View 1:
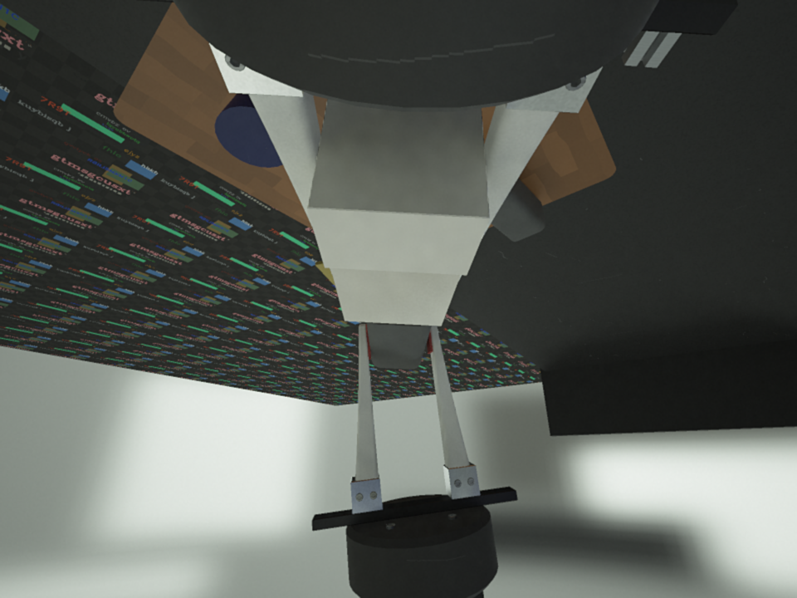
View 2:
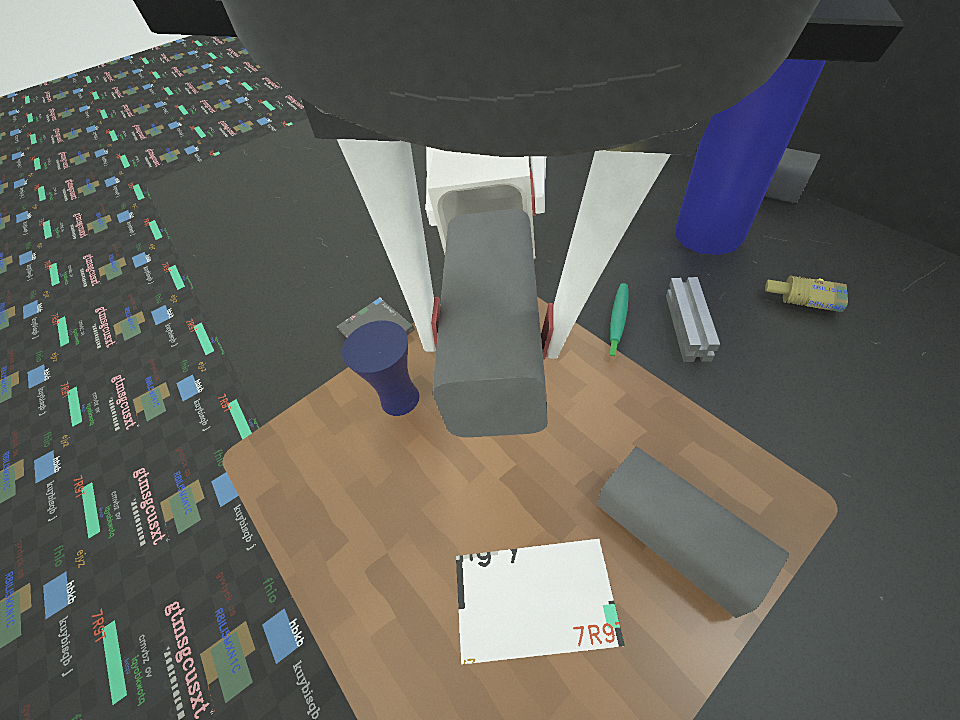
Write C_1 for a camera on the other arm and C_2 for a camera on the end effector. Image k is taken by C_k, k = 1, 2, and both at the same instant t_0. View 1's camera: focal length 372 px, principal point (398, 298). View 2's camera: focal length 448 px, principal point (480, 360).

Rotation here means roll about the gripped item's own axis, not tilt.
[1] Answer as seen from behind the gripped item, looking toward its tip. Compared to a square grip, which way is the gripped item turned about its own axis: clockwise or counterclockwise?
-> counterclockwise
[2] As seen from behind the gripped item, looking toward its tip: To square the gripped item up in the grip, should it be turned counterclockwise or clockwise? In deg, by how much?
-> clockwise, 9°
